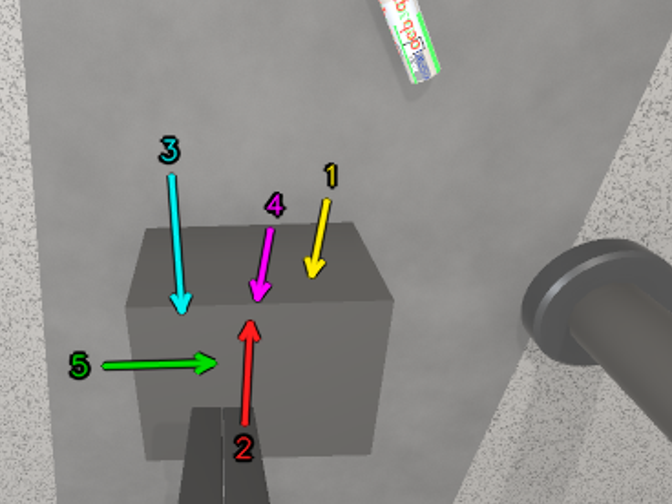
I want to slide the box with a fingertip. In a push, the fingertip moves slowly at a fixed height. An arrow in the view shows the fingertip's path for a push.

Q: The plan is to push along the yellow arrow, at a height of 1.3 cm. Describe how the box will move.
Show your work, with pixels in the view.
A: The push goes from (326, 201) to (311, 275).
In the view, it goes mostly down.
The center of mass is at (253, 336). Projected to the push's height, it's at (250, 307).
The push's line passes right of the center of mass.
Pushing down, right of the center of mass, turns it clockwise.
Answer: It slides, and turns clockwise by about 10° (seen from above).
